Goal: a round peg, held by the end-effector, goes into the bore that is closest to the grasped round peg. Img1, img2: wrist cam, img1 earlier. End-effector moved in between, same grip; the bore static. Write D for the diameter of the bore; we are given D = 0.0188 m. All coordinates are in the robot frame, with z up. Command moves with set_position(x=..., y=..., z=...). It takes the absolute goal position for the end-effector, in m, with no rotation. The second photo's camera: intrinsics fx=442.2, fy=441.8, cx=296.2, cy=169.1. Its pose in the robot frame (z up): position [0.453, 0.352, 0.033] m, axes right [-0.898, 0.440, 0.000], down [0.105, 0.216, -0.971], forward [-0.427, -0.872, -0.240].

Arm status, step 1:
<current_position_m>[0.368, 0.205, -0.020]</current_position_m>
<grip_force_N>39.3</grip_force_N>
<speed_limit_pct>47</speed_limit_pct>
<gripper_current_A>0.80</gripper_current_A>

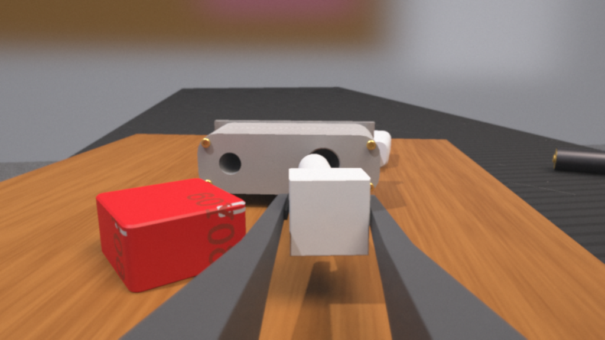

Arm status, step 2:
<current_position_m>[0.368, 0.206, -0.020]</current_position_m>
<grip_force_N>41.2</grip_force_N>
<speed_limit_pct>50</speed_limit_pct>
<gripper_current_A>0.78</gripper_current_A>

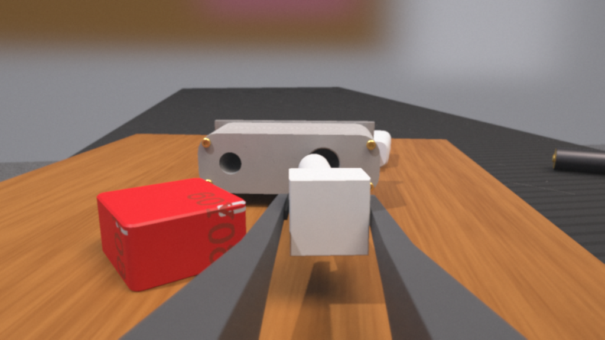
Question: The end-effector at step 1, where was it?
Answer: [0.368, 0.205, -0.020]
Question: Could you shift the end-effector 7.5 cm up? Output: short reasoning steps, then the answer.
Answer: Now at [0.368, 0.206, -0.020]
Move by [0.000, 0.000, 0.075]
x: 0.368 + 0.000 = 0.368
y: 0.206 + 0.000 = 0.206
z: -0.020 + 0.075 = 0.055
Answer: set_position(x=0.368, y=0.206, z=0.055)
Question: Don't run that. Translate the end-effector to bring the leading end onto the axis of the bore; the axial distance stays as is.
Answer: set_position(x=0.364, y=0.209, z=-0.020)
